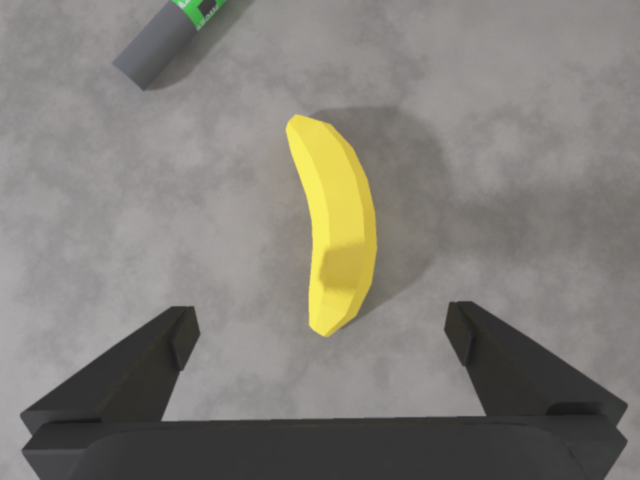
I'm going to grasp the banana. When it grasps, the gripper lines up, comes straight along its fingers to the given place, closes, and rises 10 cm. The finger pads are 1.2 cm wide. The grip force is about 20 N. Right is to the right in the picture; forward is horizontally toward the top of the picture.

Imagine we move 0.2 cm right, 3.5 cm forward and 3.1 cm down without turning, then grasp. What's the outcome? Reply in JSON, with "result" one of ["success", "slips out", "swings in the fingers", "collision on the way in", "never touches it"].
{"result": "success"}

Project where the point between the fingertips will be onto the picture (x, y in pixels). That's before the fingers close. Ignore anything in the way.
[326, 226]

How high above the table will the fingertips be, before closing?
1.4 cm

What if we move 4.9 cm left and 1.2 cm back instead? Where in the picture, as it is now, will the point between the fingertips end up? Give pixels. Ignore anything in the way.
[173, 354]
